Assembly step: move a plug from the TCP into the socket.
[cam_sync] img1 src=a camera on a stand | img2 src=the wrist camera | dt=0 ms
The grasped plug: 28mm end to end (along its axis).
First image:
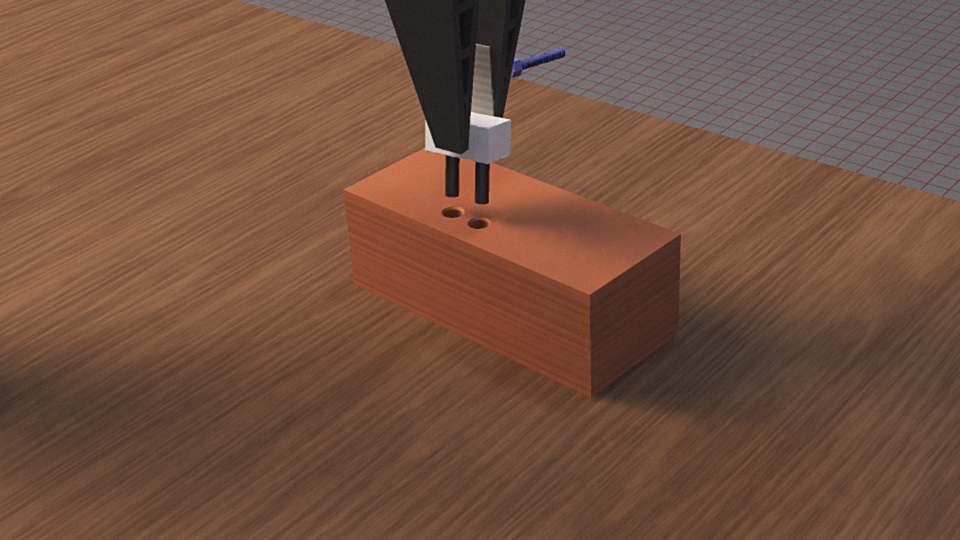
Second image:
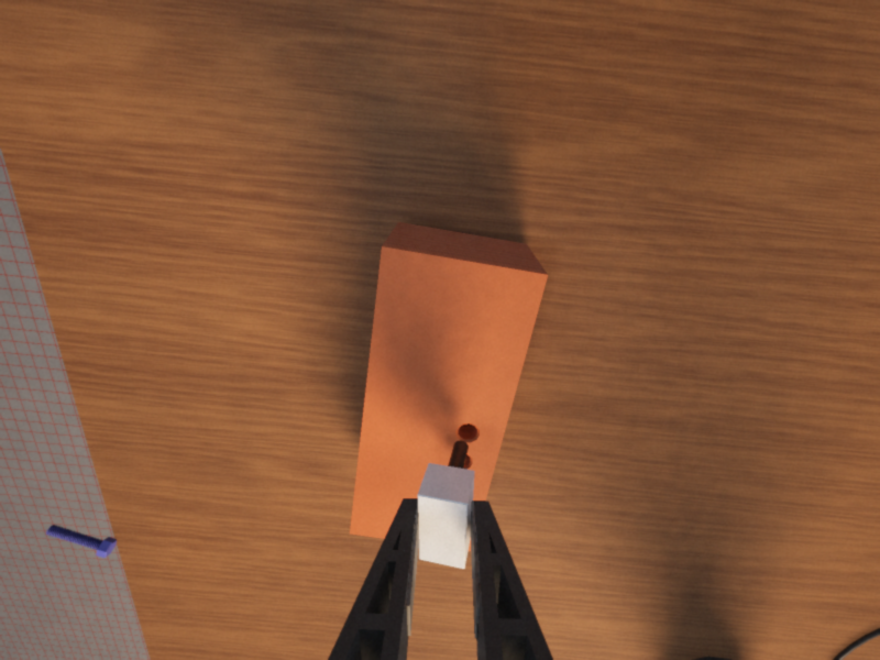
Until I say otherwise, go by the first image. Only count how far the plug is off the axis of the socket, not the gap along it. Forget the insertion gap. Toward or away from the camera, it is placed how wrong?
Too far away from the camera
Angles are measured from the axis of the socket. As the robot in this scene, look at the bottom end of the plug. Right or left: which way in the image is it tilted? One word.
left
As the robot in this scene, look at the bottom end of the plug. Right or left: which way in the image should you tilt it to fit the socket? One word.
right
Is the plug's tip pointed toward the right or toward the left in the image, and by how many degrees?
Toward the left, 4°
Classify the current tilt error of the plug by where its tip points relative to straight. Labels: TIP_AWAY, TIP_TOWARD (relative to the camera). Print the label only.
TIP_TOWARD
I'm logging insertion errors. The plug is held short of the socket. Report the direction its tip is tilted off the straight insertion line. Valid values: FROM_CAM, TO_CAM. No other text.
TO_CAM
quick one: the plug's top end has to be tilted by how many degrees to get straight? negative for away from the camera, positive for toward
+11°
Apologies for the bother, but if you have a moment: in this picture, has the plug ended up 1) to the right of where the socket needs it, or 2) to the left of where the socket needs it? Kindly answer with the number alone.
1
